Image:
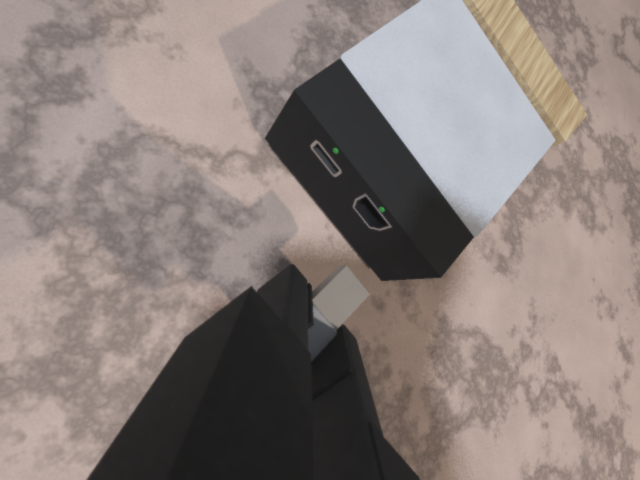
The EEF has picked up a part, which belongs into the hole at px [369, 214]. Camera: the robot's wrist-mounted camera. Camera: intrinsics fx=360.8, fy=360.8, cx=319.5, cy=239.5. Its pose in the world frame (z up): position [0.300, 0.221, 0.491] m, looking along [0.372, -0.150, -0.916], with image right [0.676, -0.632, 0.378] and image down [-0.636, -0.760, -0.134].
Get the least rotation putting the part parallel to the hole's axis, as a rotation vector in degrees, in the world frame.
[0, 3, 0]

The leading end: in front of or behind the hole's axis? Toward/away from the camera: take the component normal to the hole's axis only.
behind

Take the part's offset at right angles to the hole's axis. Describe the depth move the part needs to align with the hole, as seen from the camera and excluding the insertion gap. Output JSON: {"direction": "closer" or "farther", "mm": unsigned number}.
{"direction": "closer", "mm": 4}

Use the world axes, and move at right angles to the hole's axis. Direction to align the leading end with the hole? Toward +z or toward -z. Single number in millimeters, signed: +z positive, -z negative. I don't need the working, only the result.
0

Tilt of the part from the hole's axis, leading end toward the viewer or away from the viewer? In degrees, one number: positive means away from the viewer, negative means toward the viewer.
-2.5

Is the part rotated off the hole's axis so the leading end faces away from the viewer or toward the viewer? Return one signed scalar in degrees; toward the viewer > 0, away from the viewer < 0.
2.5
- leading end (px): (351, 279)
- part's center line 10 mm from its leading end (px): (332, 299)
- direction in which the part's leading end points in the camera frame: [0.69, -0.64, 0.33]
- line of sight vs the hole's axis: 59.7 degrees
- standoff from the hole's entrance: 22 mm
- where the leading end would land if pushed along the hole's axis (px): (389, 239)
